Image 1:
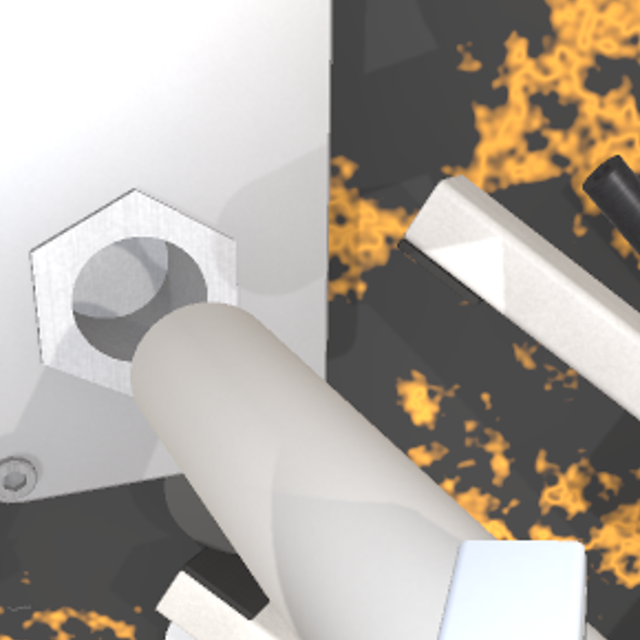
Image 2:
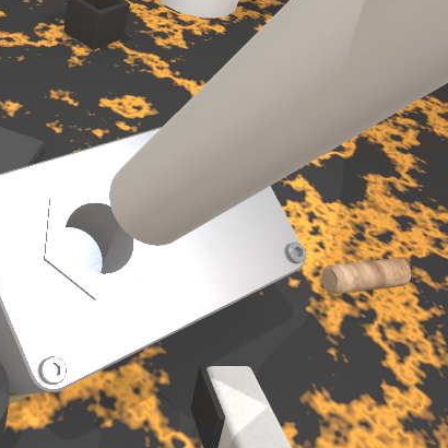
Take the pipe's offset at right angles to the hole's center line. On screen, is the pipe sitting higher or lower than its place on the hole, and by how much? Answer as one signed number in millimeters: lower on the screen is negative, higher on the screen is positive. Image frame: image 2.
-1.1 mm
